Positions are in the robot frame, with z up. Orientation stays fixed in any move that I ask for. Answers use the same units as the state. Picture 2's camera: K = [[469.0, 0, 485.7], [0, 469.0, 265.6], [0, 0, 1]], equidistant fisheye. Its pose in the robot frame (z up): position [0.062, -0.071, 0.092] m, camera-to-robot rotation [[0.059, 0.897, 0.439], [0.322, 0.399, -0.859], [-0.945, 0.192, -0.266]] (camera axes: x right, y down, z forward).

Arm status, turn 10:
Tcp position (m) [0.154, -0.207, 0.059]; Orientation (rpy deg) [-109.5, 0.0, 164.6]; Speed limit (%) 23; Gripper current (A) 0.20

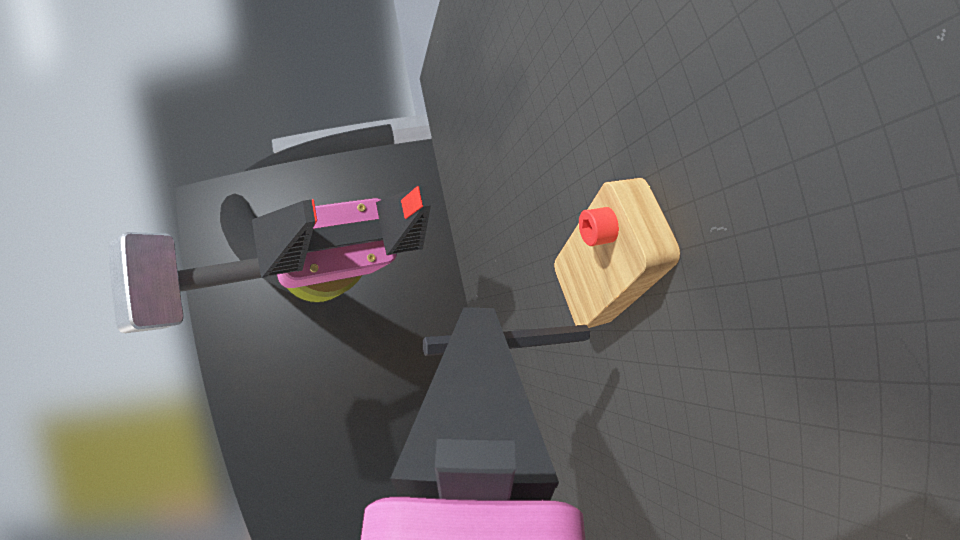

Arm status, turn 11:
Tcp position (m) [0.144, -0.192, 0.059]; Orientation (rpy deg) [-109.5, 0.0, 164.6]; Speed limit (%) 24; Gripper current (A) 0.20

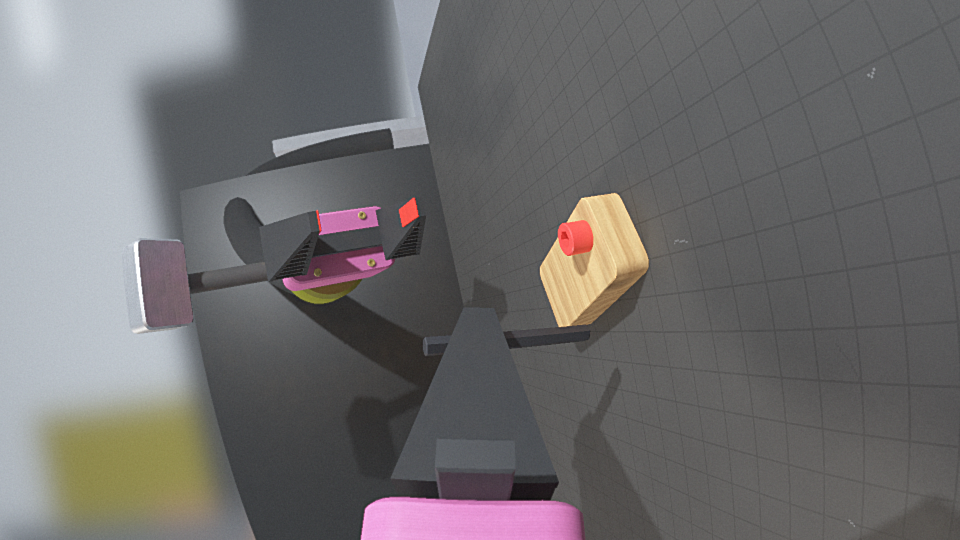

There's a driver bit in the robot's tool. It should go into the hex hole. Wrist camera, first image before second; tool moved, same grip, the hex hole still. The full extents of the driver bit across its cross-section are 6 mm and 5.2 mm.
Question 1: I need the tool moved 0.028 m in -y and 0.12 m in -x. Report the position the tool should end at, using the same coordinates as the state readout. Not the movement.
[0.024, -0.220, 0.059]
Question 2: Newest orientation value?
[-109.5, 0.0, 164.6]
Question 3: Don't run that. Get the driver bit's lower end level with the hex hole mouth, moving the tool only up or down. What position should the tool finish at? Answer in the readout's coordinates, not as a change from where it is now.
[0.144, -0.192, 0.058]
